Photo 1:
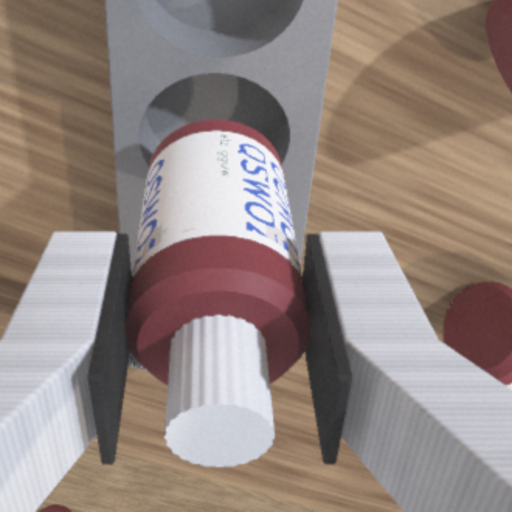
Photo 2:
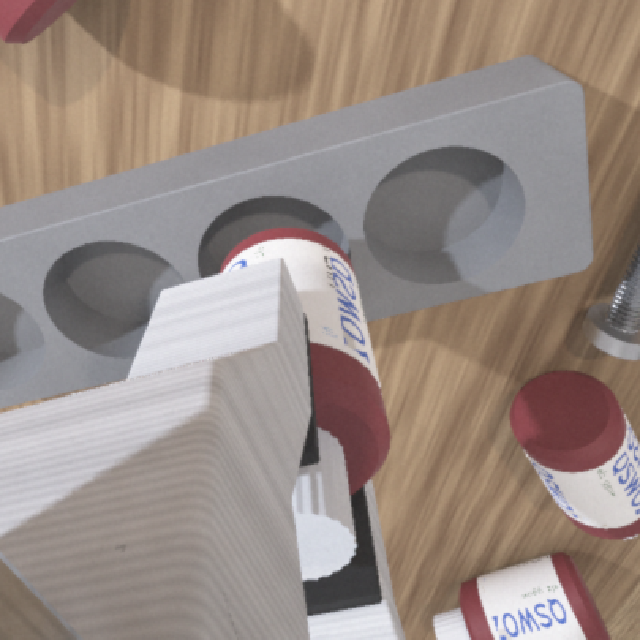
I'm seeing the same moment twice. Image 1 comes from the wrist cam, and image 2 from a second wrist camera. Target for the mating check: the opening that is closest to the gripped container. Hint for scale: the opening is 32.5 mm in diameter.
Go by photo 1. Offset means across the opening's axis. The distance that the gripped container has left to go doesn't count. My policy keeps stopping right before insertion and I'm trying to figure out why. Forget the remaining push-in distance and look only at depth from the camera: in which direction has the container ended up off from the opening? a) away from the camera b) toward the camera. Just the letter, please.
a

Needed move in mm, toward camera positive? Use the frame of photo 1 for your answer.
3 mm

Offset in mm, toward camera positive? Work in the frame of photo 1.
-3 mm
